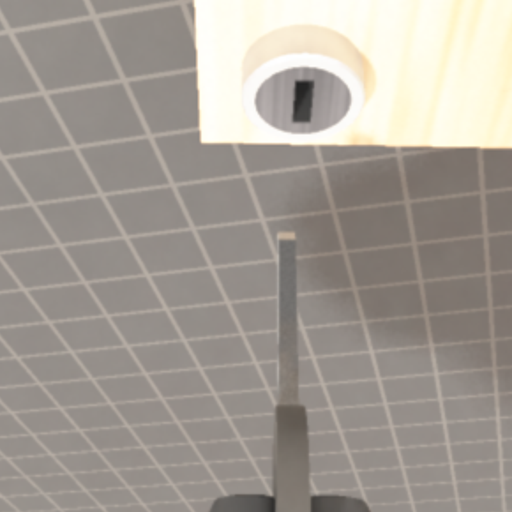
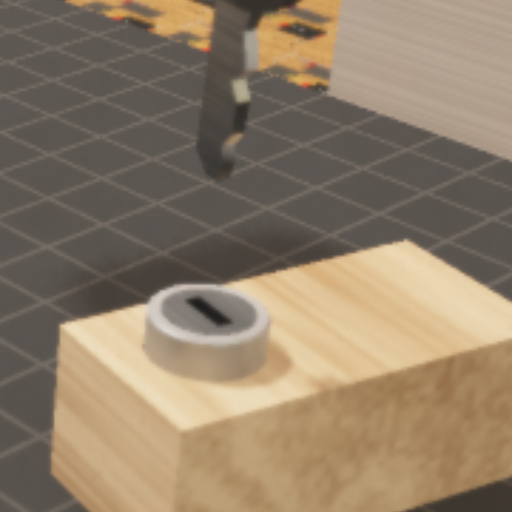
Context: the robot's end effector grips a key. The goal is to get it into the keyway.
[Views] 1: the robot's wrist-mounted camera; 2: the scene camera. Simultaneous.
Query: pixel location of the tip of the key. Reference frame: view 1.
(285, 237)
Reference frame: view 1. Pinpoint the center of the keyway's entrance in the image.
(302, 101)
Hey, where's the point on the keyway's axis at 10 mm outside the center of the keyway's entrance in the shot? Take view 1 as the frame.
(304, 153)
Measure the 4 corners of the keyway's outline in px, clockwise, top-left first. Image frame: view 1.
(294, 79), (314, 80), (310, 122), (292, 122)
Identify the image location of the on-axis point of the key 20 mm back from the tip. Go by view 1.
(287, 376)
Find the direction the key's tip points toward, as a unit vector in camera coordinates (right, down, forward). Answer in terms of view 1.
[0.01, -0.79, 0.61]
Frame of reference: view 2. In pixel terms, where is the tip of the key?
(217, 176)
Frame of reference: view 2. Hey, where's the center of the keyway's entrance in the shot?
(208, 311)
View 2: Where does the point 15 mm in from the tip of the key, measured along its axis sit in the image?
(231, 77)
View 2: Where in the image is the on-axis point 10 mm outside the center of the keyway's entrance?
(215, 252)
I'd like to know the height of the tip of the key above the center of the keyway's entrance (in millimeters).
23.4
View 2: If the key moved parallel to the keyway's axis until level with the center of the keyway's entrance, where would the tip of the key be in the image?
(200, 320)
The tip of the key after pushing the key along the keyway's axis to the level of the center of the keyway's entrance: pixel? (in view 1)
(284, 109)
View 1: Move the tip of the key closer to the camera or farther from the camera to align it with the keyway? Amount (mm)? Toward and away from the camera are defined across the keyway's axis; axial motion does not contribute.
1.6 mm closer
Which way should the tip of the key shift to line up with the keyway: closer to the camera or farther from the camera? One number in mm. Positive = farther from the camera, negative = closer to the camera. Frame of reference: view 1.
-1.6
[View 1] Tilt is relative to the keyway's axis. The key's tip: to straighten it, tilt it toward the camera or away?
Away, by 2°.
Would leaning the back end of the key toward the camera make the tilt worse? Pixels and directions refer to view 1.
No
